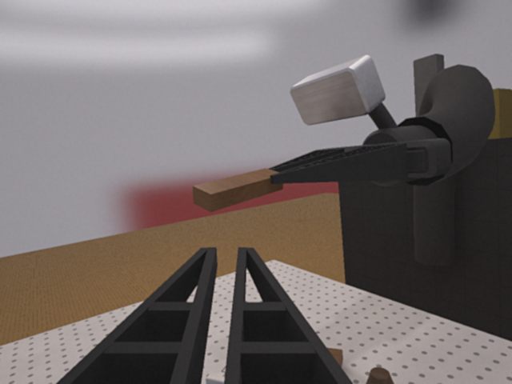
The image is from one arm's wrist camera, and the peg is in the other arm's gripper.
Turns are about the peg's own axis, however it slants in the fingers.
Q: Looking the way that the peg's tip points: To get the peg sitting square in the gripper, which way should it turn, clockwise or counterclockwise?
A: clockwise

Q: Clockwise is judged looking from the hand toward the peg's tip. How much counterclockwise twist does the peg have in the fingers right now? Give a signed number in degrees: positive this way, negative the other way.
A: 16

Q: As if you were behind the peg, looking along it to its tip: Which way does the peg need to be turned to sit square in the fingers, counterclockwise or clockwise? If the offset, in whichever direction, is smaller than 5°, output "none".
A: clockwise

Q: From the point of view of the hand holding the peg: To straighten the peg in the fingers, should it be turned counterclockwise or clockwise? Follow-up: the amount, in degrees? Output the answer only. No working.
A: clockwise, 16°
